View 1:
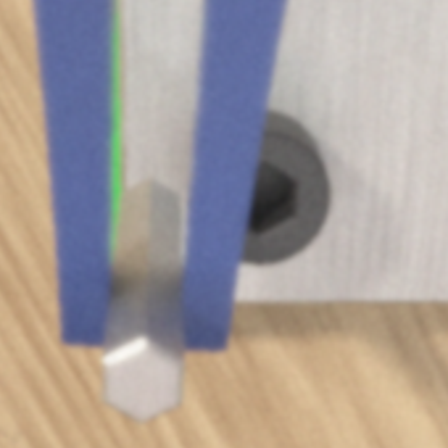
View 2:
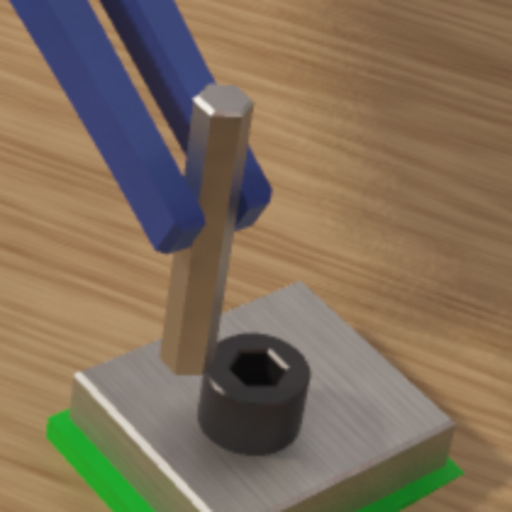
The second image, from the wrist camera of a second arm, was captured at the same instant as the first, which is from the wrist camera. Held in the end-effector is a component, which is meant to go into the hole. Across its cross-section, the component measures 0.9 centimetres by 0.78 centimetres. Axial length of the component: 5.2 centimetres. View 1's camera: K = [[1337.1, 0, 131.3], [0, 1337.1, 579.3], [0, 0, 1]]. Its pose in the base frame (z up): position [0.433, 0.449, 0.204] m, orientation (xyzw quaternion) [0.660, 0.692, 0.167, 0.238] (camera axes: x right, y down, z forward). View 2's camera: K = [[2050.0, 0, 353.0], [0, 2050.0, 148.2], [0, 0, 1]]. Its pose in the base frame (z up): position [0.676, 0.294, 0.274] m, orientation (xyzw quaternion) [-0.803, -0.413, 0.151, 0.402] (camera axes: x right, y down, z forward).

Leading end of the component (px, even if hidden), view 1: (149, 210)
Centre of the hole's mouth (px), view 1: (262, 201)
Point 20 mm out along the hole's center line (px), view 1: (272, 252)
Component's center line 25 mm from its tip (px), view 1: (146, 280)
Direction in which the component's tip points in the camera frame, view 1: [0.02, -0.55, 0.84]
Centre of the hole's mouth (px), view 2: (258, 367)
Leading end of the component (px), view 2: (186, 361)
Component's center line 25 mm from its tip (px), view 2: (203, 242)
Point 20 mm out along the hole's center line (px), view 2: (273, 276)
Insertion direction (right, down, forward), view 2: [-0.15, 0.80, 0.58]
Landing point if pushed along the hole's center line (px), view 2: (181, 394)
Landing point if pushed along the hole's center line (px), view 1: (150, 192)
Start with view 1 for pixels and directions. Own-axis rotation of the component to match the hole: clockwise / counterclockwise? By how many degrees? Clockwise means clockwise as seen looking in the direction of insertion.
3° counterclockwise
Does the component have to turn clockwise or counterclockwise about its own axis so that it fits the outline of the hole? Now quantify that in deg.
3° counterclockwise
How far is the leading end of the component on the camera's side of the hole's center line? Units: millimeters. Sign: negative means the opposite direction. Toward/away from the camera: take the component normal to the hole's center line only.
+3
